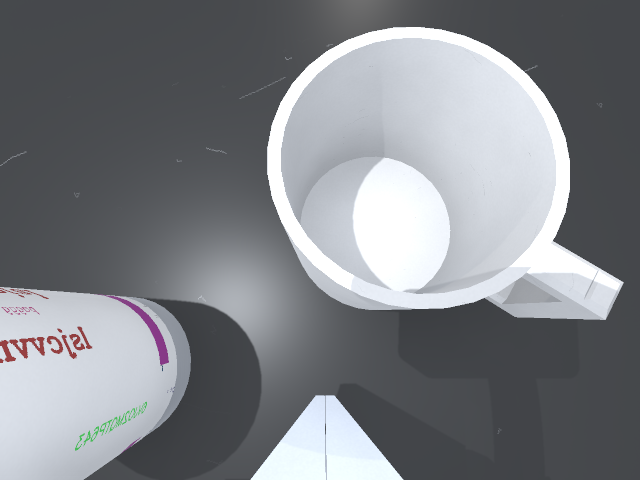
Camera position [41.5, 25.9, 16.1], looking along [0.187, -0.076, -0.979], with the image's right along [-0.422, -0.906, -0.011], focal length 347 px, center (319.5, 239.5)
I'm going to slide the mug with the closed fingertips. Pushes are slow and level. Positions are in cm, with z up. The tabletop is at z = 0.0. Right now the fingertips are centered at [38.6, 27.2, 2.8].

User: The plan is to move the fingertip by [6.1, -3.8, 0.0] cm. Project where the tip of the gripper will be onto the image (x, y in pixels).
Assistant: [346, 209]

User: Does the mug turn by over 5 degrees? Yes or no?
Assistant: Yes
